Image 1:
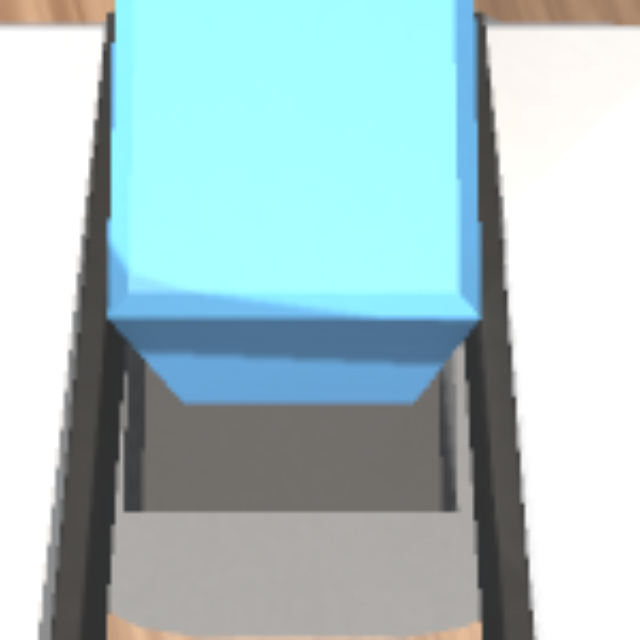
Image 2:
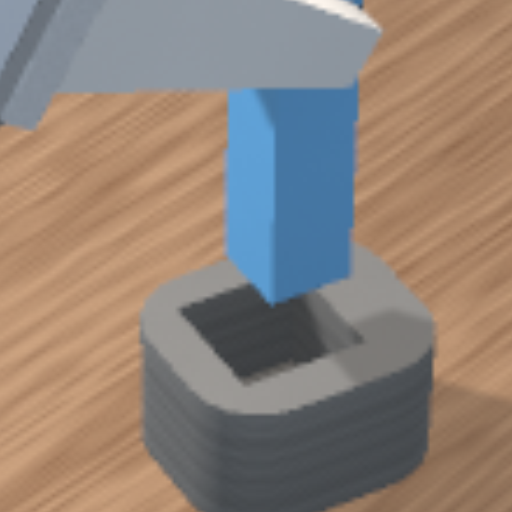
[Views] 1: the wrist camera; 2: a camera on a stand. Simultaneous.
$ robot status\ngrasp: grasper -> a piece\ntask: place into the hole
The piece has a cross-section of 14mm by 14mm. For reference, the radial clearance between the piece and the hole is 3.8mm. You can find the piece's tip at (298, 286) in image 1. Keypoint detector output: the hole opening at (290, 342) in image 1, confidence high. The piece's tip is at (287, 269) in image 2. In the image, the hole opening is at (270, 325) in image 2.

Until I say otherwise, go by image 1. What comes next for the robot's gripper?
It's lined up and straight, so slide it straight in.
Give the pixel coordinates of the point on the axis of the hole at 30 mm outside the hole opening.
(287, 297)
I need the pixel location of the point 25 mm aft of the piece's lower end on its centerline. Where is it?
(297, 237)
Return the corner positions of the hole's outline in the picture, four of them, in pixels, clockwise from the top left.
(130, 177), (451, 177), (457, 512), (122, 512)
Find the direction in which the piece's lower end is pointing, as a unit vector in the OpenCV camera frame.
[0.00, 0.29, 0.96]
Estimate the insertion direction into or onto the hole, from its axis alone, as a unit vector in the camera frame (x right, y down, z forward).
[0.00, 0.29, 0.96]
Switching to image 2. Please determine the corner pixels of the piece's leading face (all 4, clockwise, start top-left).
(233, 260), (301, 236), (342, 279), (273, 304)
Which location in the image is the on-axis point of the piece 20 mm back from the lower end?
(290, 164)
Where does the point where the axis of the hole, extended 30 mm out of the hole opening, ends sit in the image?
(273, 169)
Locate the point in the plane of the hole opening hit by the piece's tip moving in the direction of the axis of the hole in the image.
(286, 322)
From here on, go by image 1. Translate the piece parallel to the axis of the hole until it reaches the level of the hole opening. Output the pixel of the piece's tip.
(299, 302)
